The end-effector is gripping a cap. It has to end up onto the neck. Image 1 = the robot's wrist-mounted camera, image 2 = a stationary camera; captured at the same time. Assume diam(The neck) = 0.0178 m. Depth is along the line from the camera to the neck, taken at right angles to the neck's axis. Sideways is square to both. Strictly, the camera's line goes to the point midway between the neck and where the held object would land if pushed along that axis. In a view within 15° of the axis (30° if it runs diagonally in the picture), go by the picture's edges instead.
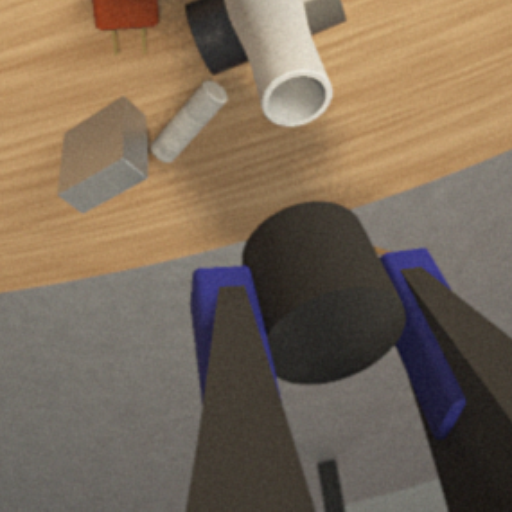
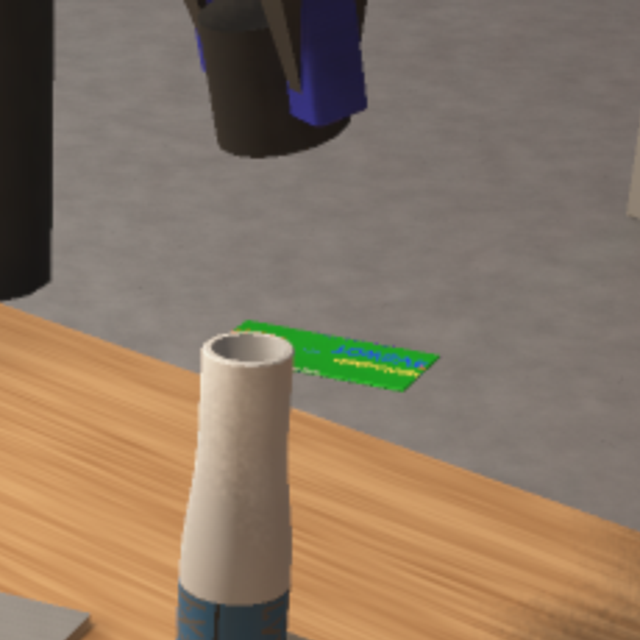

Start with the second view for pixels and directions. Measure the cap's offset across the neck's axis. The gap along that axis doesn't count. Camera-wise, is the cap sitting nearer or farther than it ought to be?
nearer
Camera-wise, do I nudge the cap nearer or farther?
farther
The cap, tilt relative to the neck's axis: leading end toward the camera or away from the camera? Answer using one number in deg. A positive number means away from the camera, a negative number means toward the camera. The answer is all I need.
6
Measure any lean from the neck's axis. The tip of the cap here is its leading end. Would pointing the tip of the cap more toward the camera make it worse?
No
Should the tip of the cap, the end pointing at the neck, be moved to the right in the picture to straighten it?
No
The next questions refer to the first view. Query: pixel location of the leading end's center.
(303, 250)
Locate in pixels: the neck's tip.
(297, 99)
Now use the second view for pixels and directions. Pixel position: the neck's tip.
(248, 347)
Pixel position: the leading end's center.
(283, 130)
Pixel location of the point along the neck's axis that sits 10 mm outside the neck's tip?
(251, 299)
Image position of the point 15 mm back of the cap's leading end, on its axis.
(272, 50)
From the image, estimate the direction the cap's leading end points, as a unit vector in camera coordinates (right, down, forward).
[0.24, 0.80, 0.55]
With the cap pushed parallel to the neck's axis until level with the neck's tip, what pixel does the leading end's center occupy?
(268, 362)
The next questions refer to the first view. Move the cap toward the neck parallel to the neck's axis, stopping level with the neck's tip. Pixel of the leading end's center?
(265, 101)
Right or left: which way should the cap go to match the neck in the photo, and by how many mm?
Right, 8 mm
